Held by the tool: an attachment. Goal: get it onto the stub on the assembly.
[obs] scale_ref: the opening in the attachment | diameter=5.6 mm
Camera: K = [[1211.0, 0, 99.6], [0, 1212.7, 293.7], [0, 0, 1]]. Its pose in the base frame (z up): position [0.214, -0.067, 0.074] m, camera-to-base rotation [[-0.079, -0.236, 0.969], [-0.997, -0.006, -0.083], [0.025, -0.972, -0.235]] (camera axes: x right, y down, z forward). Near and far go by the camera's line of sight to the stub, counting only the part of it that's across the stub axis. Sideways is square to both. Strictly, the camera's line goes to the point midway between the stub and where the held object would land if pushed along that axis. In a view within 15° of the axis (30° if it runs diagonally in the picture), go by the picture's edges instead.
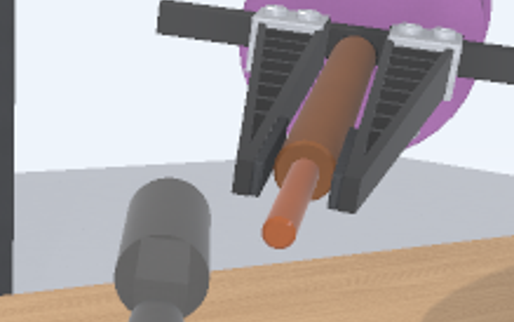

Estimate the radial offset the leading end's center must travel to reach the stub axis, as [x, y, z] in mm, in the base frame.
[-5.4, -15.7, -1.8]
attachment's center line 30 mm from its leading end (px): [159, 294]
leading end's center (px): [168, 217]
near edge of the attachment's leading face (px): [187, 181]
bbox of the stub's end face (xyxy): [264, 221, 291, 247]

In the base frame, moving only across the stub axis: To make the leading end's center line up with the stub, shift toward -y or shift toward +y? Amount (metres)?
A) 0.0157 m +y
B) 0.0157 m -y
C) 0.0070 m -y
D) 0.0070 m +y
B
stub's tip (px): [278, 234]
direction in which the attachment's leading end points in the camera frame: [0.09, -0.39, 0.92]
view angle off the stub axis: 20°
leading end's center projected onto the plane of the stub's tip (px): [170, 214]

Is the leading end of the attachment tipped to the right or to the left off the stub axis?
left

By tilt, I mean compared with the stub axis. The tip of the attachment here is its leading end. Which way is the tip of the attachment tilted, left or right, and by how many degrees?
Left, 10 degrees
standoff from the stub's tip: 0.0012 m
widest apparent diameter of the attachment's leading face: 84 px
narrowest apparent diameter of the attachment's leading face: 79 px

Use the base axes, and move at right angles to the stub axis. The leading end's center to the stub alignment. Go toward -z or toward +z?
-z
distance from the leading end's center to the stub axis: 0.0167 m
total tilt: 10°
